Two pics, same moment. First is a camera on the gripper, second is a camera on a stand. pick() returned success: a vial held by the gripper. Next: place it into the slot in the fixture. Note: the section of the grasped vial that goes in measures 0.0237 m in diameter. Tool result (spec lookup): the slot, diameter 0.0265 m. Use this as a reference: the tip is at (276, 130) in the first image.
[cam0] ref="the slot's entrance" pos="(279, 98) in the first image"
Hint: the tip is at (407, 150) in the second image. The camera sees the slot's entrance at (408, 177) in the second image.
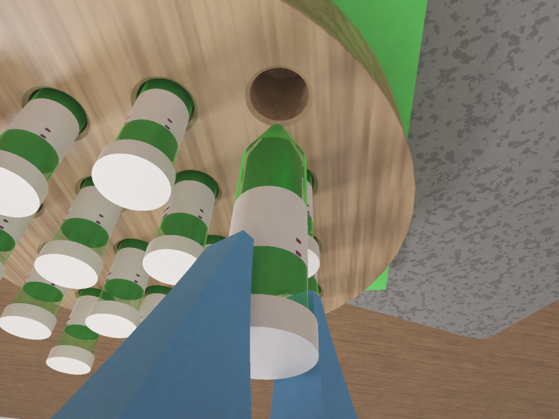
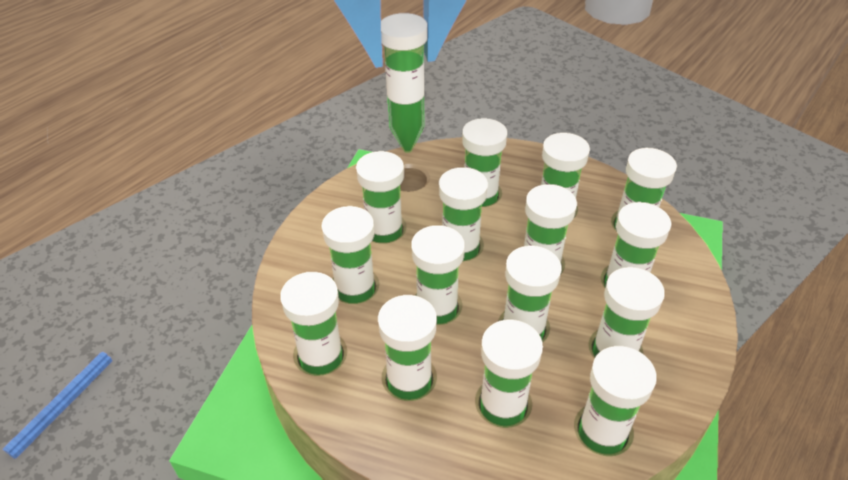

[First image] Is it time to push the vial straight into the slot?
Yes. It's lined up and straight, so push it straight in.
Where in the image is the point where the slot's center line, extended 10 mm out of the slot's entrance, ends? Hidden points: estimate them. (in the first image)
(278, 110)
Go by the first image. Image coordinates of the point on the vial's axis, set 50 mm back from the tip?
(269, 221)
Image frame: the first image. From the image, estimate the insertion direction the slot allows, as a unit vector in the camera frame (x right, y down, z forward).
[0.03, -0.72, 0.69]
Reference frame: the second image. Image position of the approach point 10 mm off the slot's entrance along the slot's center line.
(408, 166)
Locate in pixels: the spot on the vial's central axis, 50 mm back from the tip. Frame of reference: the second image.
(405, 88)
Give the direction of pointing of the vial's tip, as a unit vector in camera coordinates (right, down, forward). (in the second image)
[0.01, 0.70, 0.72]
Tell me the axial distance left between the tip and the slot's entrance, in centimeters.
2.46 cm
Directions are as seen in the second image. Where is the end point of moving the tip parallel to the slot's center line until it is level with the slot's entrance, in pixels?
(408, 177)
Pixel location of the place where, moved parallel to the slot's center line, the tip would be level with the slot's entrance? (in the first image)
(279, 97)
